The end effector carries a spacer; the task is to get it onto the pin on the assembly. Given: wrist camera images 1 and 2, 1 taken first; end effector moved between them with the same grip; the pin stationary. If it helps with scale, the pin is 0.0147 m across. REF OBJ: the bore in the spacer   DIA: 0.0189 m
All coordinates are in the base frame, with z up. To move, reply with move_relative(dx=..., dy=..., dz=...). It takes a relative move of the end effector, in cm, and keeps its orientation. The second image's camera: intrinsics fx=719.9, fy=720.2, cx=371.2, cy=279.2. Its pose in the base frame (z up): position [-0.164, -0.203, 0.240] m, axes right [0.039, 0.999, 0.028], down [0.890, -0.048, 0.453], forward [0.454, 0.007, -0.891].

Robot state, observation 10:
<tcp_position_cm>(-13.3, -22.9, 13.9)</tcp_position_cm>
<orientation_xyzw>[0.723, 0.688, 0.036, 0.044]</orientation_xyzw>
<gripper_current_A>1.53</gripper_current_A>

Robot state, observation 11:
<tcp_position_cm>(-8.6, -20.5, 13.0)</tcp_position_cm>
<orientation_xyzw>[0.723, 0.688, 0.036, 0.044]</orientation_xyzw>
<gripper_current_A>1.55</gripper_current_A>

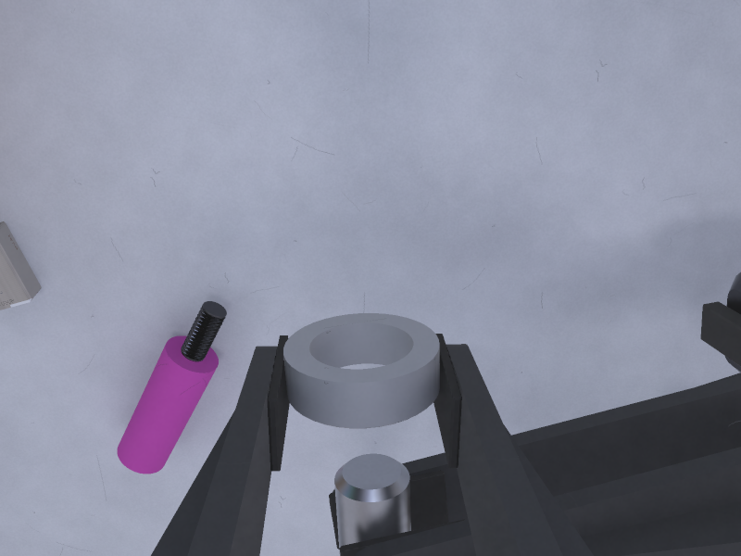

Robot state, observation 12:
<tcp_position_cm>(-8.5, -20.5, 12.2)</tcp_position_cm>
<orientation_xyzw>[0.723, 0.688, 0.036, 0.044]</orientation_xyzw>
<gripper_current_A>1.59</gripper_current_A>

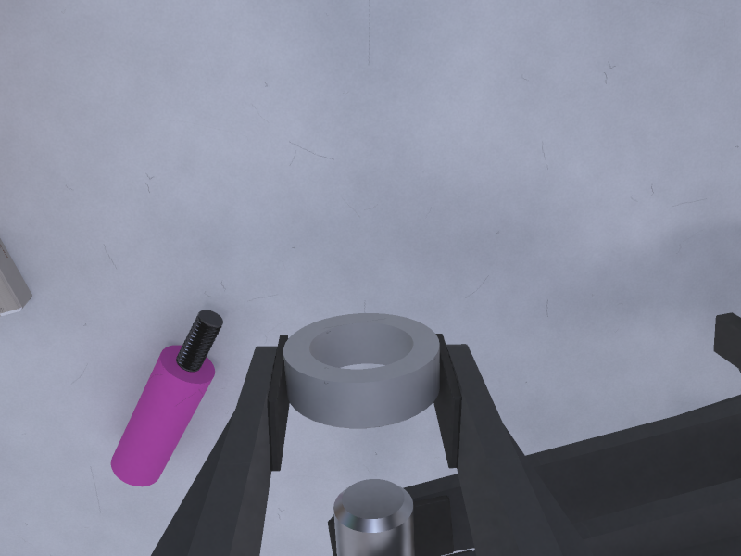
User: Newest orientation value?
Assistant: [0.723, 0.688, 0.036, 0.044]

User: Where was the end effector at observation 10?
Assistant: (-13.3, -22.9, 13.9)

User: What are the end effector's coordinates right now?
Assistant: (-8.5, -20.5, 12.2)

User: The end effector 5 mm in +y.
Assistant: move_relative(dx=0.0, dy=0.5, dz=0.0)
